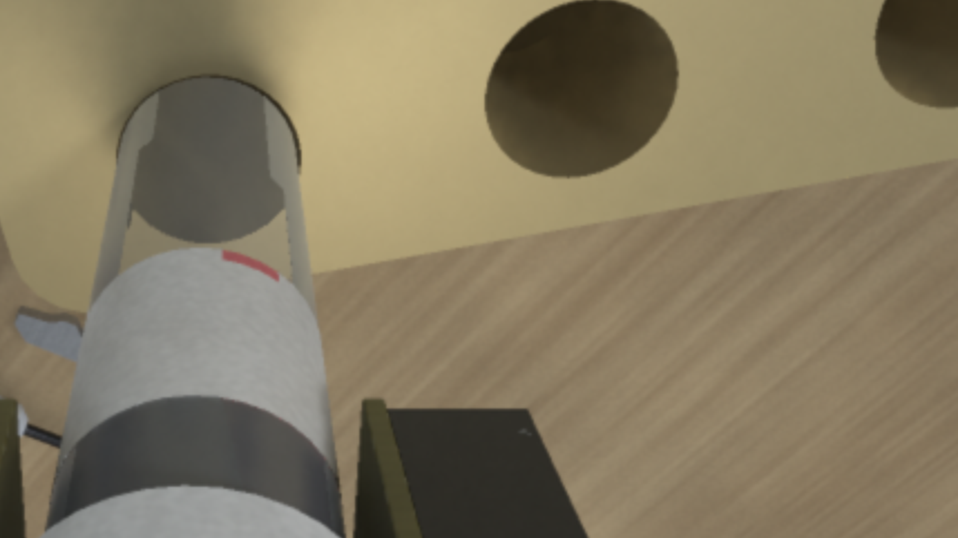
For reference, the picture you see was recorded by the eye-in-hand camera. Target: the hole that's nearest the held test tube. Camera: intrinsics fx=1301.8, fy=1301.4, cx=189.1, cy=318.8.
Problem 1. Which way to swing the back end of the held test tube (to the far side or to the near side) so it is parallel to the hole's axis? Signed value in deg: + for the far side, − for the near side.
4
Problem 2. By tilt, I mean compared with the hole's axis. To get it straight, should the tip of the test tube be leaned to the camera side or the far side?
Lean it 4° to the camera side.
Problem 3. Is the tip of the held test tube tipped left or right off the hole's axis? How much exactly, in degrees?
1° right
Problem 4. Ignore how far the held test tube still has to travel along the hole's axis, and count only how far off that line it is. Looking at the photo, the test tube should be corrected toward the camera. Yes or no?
No
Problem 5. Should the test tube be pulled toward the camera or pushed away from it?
pushed
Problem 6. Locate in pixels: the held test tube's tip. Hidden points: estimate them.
[207, 159]
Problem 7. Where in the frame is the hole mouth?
[208, 162]
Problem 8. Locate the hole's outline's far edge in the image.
[211, 243]
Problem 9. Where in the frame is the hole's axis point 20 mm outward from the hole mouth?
[212, 250]
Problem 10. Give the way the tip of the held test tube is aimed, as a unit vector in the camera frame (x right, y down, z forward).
[0.02, -0.48, 0.88]
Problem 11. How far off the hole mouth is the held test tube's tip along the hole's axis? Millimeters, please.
2.4 mm
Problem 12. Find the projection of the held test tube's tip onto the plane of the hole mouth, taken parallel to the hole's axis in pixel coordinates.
[207, 149]
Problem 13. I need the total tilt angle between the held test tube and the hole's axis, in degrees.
4
